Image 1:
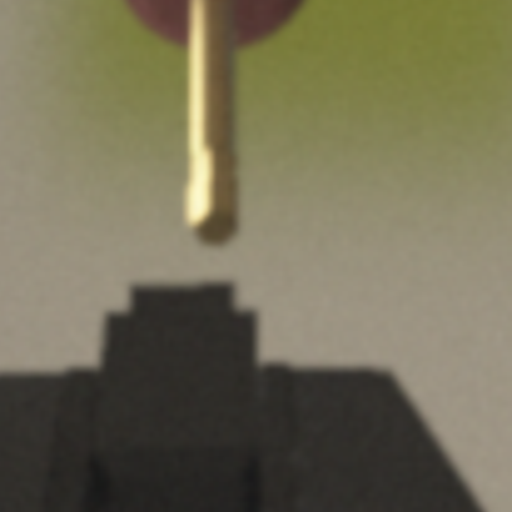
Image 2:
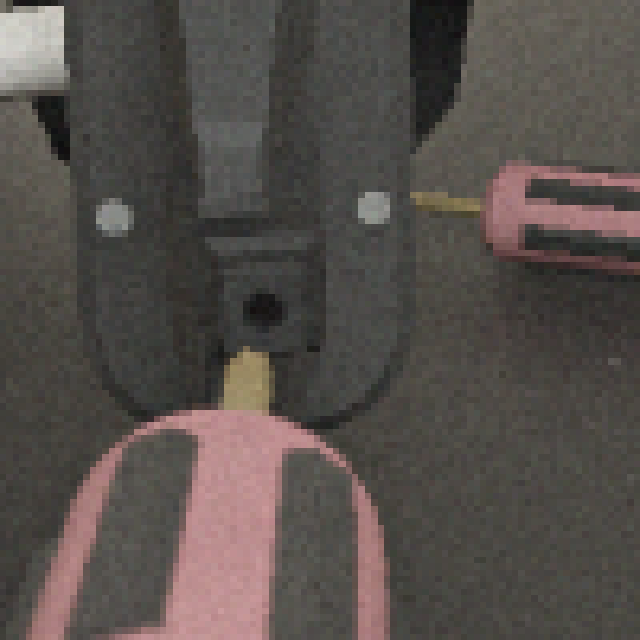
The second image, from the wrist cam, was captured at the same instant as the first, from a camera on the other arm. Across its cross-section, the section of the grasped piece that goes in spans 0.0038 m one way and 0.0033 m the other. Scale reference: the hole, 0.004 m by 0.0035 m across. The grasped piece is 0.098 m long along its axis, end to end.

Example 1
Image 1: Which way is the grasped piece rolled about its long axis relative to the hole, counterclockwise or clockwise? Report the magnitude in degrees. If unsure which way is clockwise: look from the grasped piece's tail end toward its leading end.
Counterclockwise, 12°
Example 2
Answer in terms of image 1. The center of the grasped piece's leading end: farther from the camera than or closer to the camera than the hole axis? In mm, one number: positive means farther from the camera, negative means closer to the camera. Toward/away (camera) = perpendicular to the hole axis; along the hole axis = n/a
-1
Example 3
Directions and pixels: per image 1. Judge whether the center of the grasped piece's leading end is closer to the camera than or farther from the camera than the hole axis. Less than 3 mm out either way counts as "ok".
ok
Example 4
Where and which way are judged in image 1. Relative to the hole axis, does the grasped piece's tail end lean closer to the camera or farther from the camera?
Closer
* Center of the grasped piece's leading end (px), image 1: (215, 229)
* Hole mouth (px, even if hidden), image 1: (184, 322)
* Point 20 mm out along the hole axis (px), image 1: (188, 192)
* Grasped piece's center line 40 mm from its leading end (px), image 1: (215, 10)
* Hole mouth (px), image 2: (263, 311)
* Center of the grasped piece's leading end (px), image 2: (250, 370)
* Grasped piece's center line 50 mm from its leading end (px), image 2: (224, 558)
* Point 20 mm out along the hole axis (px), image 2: (265, 367)
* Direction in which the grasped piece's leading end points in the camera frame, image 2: [0.03, -0.20, 0.98]
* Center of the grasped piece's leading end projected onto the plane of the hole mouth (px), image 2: (250, 337)
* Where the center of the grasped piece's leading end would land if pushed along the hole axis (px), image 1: (214, 308)
